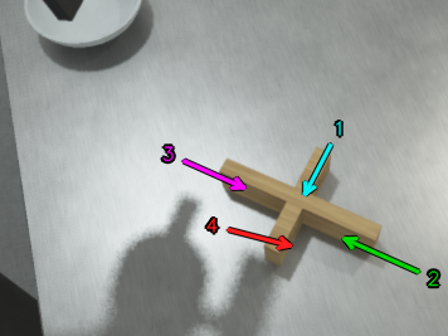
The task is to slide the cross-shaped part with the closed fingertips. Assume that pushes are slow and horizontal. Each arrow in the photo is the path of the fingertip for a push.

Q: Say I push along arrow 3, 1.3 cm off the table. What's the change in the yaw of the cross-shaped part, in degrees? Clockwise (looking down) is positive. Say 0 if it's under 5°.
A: 0
